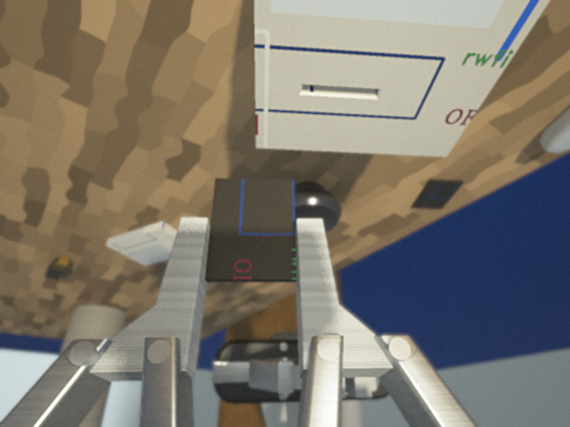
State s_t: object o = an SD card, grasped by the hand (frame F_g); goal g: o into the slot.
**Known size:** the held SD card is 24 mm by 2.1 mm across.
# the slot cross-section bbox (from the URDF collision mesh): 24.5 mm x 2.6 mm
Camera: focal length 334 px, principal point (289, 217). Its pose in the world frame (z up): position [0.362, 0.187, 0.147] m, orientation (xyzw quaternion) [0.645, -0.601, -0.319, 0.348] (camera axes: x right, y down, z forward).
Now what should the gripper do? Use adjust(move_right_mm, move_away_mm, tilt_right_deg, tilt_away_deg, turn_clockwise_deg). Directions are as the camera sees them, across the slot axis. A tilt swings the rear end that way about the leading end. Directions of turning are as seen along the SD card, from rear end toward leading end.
adjust(27.6, -11.7, 0, -6, 1)
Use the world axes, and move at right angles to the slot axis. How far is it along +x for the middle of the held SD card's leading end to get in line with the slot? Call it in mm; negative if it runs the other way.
14.9
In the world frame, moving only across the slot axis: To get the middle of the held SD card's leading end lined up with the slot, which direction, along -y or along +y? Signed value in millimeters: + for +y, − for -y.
-26.0
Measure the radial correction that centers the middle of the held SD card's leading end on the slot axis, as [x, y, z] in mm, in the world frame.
[14.9, -26.0, 0.0]
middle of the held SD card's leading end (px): (255, 180)
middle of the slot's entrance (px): (340, 91)
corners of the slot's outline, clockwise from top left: (302, 85), (379, 90), (376, 97), (301, 93)
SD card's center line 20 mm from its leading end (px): (252, 239)
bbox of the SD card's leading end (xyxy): [215, 177, 294, 182]
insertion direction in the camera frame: [-0.01, -0.83, 0.55]
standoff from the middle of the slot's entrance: 25.5 mm
